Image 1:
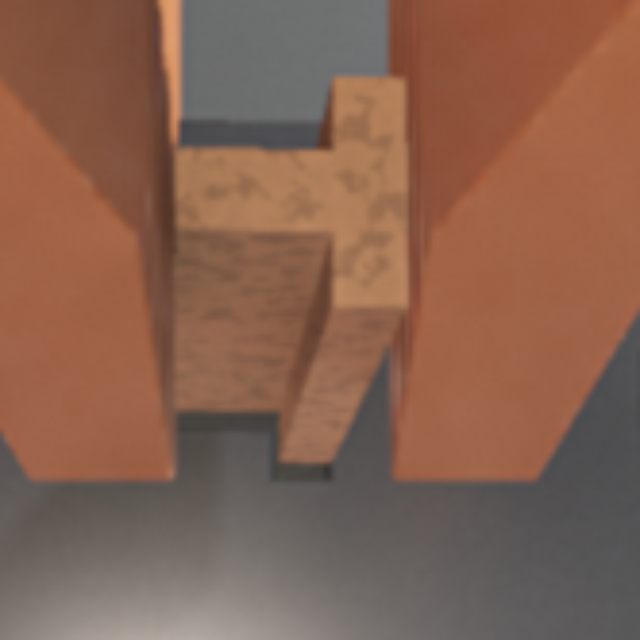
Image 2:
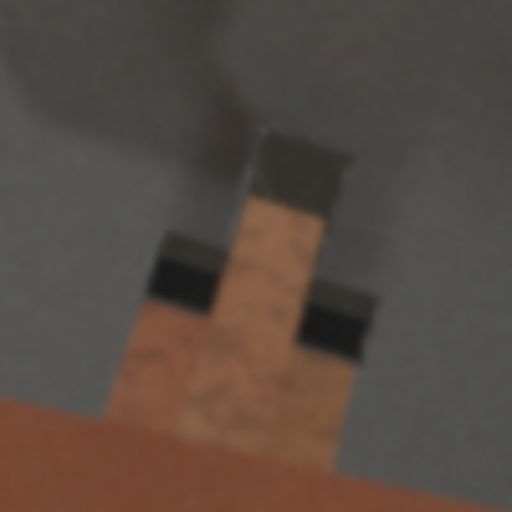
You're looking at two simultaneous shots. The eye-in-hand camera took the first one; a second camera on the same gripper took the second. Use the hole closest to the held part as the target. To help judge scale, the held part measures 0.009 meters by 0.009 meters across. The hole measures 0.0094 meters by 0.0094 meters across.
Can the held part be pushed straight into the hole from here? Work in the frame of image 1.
Yes. It's lined up and straight, so guide it straight in.
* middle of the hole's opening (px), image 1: [249, 398]
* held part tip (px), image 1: [250, 382]
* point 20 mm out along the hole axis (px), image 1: [265, 329]
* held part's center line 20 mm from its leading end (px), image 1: [266, 306]
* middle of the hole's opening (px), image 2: [277, 238]
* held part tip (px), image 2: [259, 300]
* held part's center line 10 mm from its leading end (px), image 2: [219, 438]
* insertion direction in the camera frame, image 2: [0.18, -0.33, 0.93]
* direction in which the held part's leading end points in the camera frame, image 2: [0.18, -0.33, 0.93]
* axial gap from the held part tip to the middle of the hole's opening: 5 mm
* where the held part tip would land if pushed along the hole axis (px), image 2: [278, 234]
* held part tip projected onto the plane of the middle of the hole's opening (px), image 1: [246, 398]
